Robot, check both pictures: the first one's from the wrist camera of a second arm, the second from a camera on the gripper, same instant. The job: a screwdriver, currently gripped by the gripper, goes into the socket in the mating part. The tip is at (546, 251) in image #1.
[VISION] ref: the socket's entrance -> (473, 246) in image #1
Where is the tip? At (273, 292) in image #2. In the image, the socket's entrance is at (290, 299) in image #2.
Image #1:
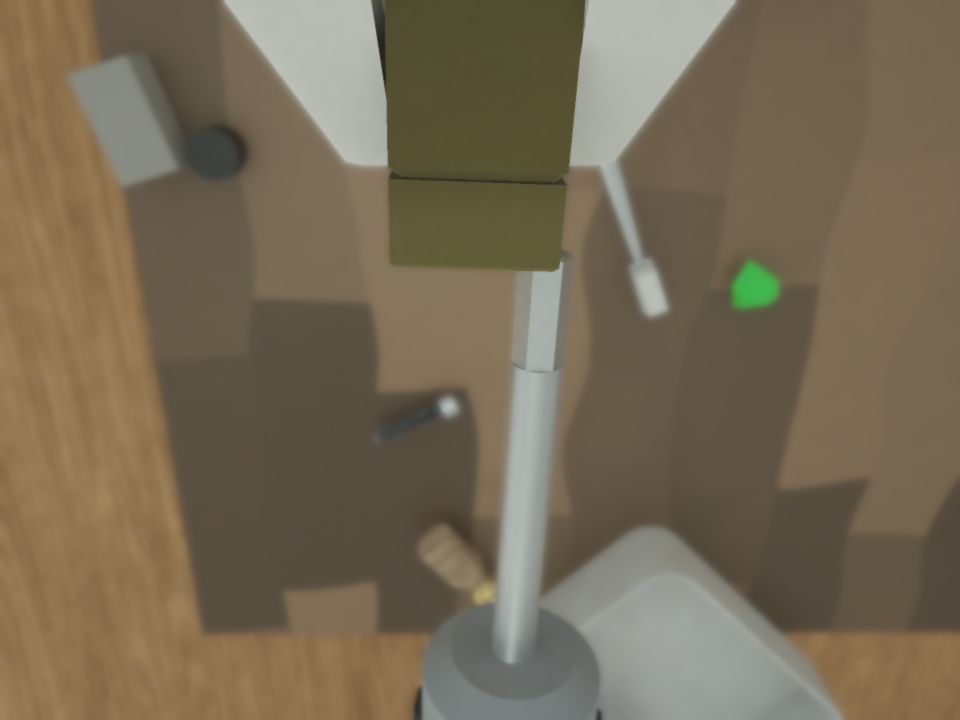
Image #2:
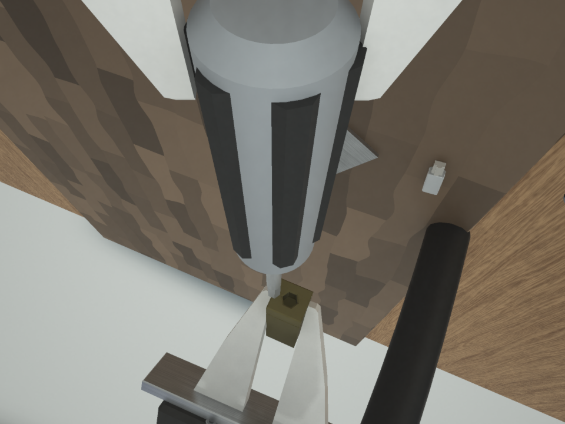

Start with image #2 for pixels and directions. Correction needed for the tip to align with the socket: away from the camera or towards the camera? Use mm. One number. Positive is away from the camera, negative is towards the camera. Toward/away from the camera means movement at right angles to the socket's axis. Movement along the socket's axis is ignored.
-1.8

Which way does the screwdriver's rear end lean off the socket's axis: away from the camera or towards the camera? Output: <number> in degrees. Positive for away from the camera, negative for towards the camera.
-2

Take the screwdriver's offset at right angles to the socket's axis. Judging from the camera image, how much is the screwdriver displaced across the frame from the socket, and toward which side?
5.8 mm toward the left

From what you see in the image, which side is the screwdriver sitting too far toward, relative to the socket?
The left

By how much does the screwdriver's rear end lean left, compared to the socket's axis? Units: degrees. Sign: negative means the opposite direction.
1

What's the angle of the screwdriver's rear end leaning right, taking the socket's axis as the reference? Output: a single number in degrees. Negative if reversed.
-1
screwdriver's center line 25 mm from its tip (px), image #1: (525, 500)
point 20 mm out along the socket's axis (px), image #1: (465, 449)
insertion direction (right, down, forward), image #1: [0.04, -0.89, -0.45]
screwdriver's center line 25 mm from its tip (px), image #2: (273, 267)
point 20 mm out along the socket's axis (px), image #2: (293, 278)
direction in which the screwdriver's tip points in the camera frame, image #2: [-0.02, 0.46, 0.89]
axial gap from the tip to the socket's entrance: 0.2 mm
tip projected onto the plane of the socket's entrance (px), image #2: (273, 292)
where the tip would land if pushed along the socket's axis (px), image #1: (546, 249)
